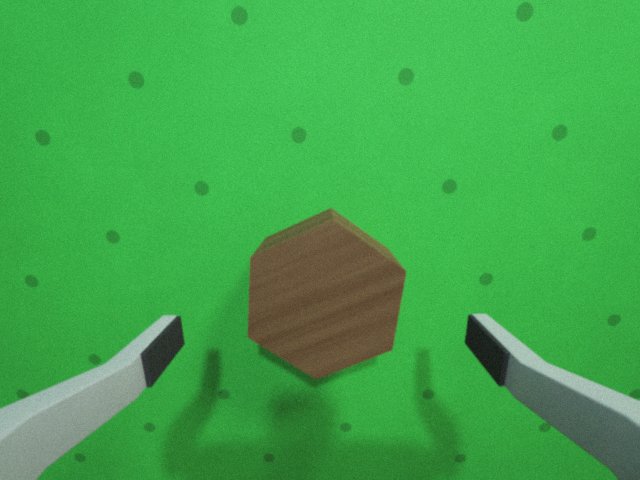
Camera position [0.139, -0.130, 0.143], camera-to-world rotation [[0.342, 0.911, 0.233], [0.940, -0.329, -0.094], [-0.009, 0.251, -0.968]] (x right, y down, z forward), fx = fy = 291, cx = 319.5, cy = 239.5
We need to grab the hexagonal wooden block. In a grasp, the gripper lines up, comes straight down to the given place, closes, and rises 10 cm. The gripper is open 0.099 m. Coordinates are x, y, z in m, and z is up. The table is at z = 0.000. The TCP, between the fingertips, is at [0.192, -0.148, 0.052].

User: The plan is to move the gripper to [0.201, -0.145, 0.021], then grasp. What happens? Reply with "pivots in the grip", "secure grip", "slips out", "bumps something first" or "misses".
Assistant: secure grip
